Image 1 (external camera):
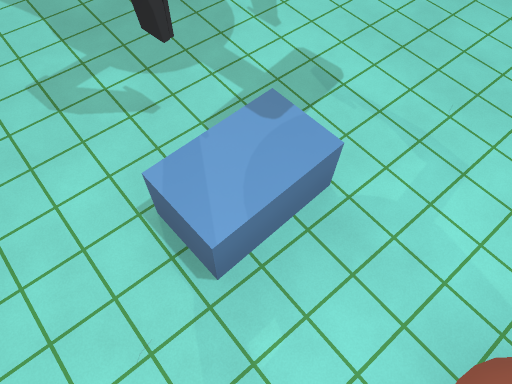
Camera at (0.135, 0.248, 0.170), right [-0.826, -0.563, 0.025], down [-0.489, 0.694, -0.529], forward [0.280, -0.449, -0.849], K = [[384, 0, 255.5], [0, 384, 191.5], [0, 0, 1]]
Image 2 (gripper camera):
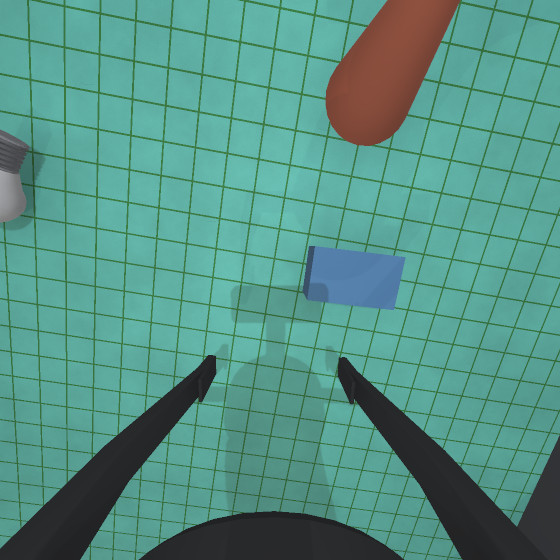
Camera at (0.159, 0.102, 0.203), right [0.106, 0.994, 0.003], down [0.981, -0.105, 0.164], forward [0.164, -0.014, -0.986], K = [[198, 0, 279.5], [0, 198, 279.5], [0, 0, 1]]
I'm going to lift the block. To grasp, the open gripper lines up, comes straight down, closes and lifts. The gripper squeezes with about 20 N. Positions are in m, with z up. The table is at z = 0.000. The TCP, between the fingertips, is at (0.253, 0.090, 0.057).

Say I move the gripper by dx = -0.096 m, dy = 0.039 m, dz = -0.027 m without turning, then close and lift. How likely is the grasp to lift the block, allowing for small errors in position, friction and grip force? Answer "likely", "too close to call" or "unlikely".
unlikely

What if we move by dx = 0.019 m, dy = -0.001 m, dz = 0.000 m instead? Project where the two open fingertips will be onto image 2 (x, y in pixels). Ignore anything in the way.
(219, 386) and (338, 387)

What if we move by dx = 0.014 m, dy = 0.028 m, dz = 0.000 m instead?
(253, 377) and (373, 379)

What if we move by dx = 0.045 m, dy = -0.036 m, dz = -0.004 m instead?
(185, 413) and (298, 415)

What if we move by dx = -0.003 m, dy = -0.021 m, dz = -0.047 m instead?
(209, 337) and (304, 338)

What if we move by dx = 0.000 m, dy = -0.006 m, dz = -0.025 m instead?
(218, 349) and (323, 350)

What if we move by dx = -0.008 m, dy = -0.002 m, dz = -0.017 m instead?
(218, 345) and (329, 347)

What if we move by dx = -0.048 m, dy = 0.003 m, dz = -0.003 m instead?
(212, 305) and (337, 308)

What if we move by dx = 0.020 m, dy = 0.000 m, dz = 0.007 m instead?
(217, 392) and (341, 394)
